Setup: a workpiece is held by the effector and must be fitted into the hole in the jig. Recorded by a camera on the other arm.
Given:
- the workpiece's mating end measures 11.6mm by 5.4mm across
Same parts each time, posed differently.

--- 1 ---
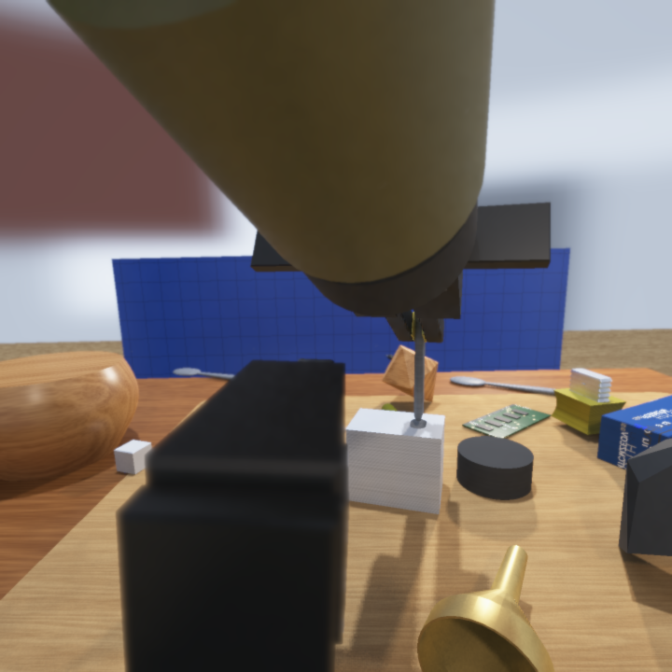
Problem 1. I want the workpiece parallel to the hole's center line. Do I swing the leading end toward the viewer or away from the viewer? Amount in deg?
0 degrees
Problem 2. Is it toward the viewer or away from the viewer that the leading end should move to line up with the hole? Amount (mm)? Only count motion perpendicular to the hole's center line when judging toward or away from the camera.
2.7 mm toward
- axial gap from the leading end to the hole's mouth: 1.8 mm

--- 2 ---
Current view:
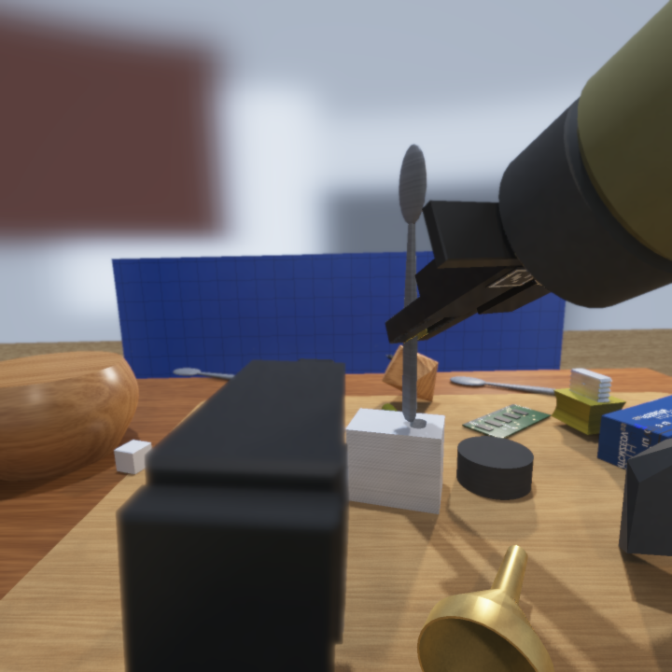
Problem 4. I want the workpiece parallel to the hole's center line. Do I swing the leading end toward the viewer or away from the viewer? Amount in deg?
0 degrees
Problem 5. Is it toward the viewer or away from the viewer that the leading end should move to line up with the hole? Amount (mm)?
1.9 mm away
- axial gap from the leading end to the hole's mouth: 2.7 mm

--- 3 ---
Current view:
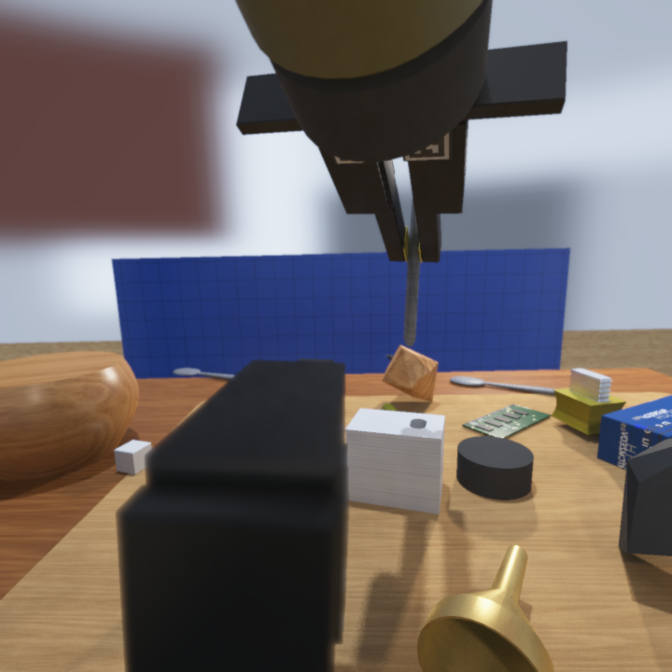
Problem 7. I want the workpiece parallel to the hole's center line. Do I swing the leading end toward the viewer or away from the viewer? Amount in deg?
1 degree toward
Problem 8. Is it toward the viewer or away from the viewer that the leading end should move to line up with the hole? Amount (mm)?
1.0 mm toward
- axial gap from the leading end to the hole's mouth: 49.3 mm

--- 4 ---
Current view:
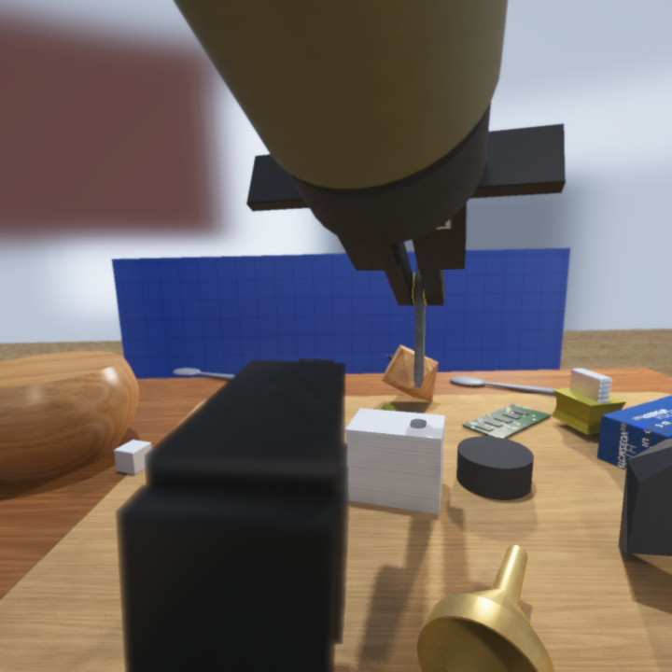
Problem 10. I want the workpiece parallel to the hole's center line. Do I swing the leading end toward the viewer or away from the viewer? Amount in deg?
0 degrees
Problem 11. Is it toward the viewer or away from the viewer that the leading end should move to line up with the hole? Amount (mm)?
0.0 mm
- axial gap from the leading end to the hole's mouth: 24.1 mm

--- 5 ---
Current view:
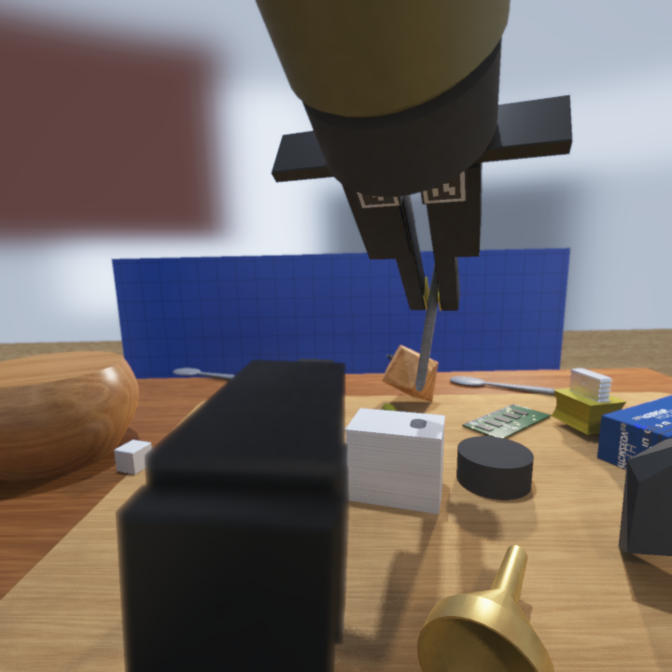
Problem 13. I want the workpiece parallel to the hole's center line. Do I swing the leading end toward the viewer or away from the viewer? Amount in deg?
1 degree toward
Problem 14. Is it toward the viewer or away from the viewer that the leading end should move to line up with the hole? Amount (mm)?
4.5 mm toward
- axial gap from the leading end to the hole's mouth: 20.6 mm

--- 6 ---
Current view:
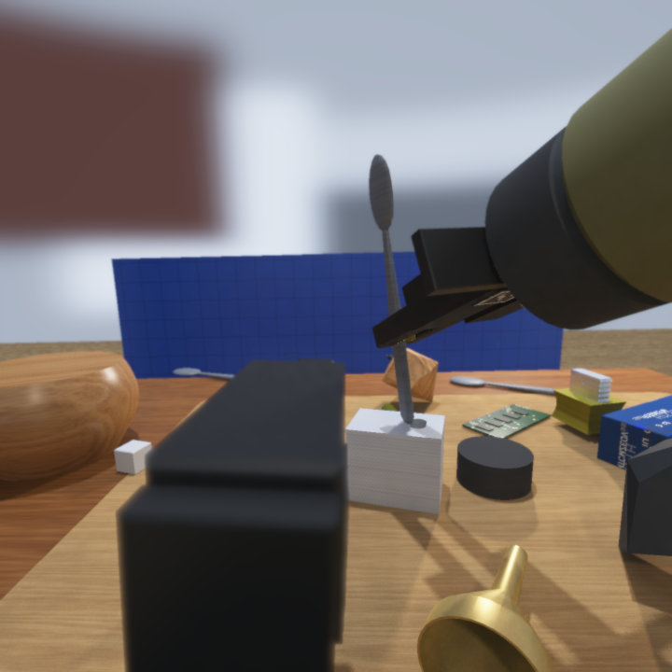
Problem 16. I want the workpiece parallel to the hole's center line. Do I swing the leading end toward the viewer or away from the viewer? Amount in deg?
1 degree away
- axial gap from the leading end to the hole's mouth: 0.7 mm

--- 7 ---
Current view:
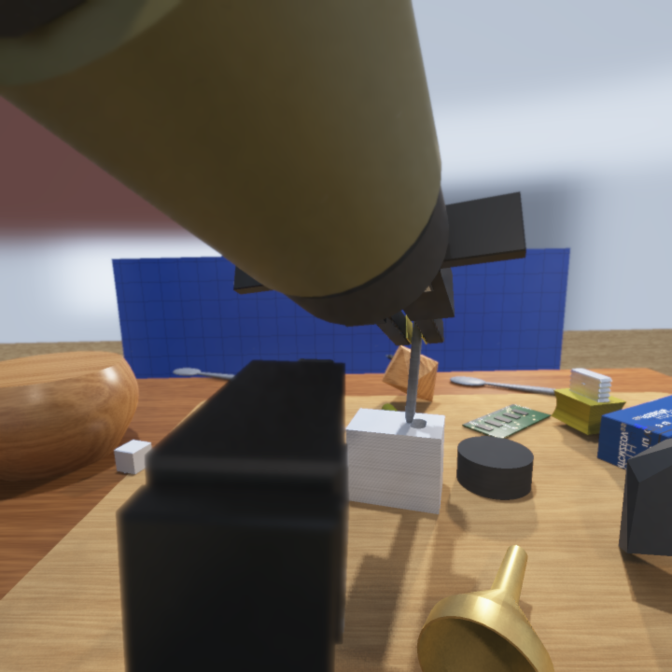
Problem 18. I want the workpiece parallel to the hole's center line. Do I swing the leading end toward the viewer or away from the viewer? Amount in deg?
0 degrees
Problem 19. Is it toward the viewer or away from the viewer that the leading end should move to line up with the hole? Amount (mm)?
0.7 mm toward
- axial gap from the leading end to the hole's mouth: 0.9 mm

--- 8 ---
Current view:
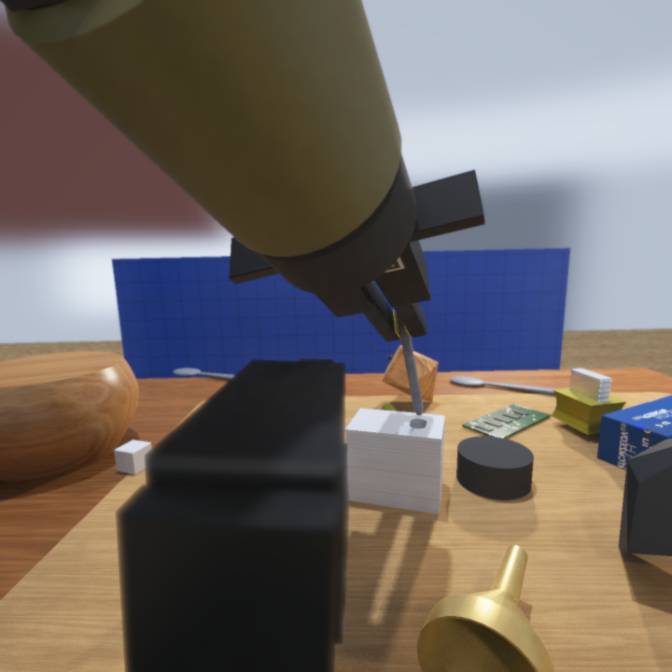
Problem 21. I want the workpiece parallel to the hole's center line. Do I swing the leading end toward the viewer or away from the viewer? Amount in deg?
5 degrees away
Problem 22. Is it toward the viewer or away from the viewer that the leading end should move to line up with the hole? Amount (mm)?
10.1 mm toward
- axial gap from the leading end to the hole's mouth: 2.6 mm
